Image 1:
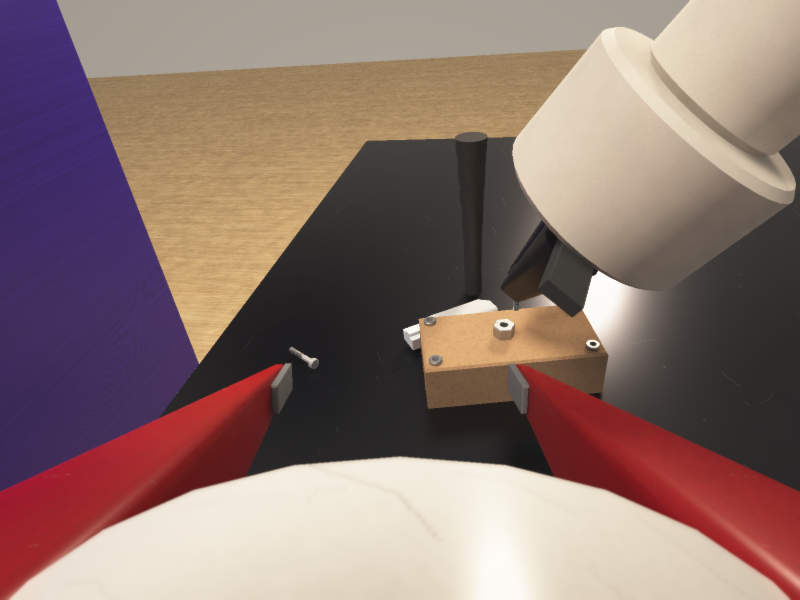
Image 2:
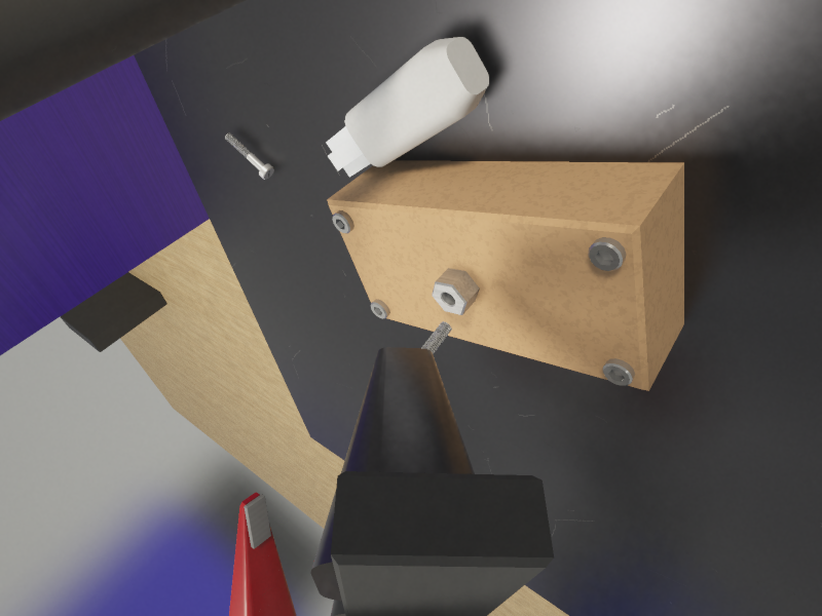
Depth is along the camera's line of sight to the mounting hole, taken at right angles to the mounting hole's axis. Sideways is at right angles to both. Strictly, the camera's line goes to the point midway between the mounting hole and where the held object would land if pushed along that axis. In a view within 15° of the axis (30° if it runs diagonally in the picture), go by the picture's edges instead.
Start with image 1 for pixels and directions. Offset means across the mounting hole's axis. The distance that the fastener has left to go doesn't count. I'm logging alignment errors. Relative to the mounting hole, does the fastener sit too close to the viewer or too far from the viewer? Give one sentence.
It sits too far from the viewer.
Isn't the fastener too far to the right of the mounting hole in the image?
Yes
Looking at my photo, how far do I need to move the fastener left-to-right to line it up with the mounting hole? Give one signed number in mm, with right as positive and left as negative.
-5.4 mm
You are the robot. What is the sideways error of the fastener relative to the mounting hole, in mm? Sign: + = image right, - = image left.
+5.4 mm
